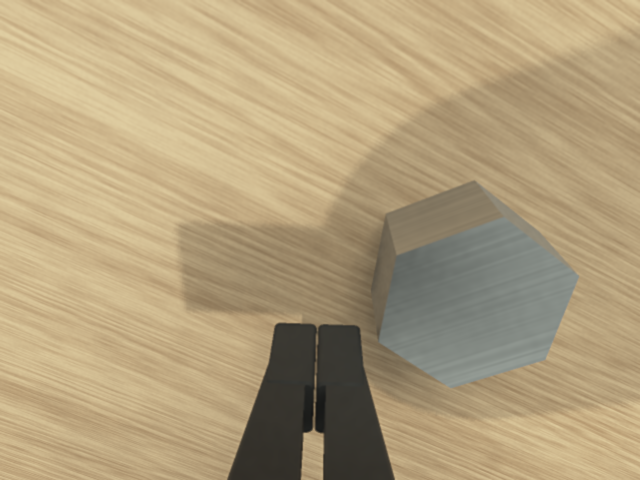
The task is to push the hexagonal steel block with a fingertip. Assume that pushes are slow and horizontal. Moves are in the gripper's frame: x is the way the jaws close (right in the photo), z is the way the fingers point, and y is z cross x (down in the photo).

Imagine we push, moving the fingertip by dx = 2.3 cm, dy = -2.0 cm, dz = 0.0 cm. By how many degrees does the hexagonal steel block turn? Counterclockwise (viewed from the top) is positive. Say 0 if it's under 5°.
-29

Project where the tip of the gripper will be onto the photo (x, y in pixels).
(431, 274)

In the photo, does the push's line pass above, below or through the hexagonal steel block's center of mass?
Above it

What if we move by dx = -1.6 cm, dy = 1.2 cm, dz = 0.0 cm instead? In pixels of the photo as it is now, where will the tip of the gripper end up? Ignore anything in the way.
(248, 384)

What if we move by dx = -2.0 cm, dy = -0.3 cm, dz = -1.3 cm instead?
(212, 372)

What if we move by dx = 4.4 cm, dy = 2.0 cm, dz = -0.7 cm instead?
(507, 443)
